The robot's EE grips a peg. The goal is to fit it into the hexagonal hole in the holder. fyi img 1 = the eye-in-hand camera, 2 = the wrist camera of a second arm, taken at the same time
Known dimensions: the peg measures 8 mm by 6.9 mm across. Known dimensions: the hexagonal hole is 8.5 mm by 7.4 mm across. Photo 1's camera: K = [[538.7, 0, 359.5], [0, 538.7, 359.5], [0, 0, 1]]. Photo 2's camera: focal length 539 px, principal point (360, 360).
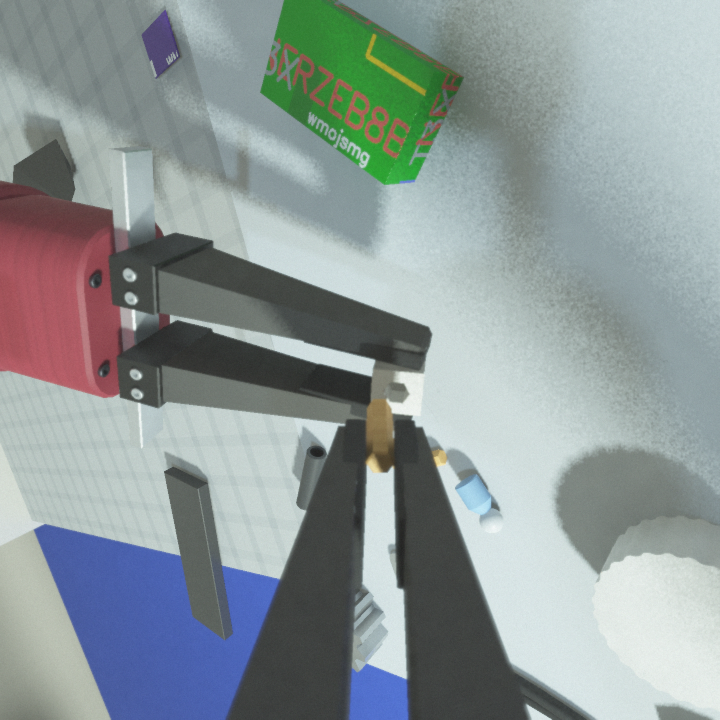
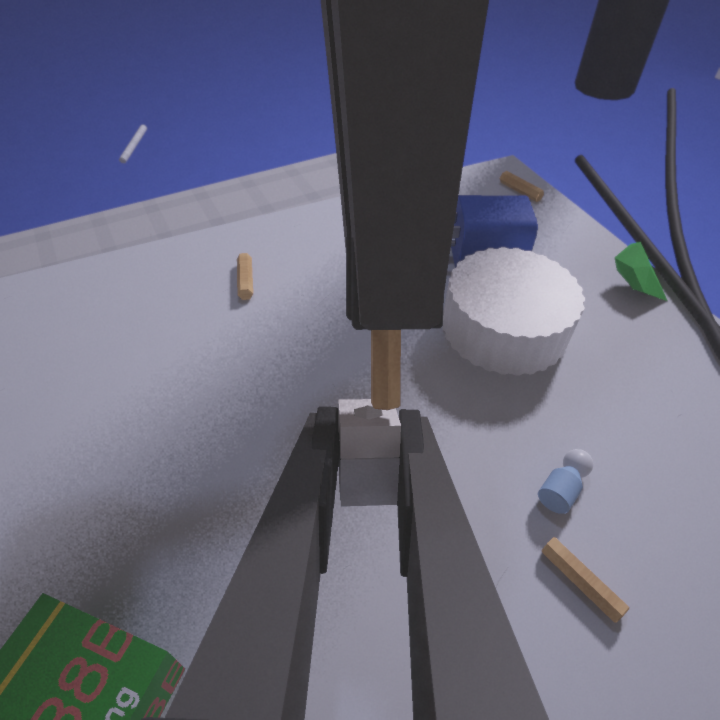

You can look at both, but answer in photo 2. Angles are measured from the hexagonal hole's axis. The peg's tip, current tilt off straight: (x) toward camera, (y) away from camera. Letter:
x
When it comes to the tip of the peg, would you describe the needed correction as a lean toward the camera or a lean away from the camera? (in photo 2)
Away
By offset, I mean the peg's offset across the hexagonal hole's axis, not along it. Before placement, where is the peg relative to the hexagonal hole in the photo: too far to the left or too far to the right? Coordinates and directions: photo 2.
It's too far to the right.
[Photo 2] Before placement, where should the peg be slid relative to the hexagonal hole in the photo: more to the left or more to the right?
It should be slid more to the left.
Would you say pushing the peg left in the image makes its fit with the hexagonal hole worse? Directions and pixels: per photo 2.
No
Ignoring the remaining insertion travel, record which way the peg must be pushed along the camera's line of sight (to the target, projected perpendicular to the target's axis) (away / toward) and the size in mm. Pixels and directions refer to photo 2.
Away, 4.4 mm
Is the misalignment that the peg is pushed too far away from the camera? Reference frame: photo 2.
No
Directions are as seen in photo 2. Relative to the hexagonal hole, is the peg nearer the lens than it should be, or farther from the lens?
Nearer
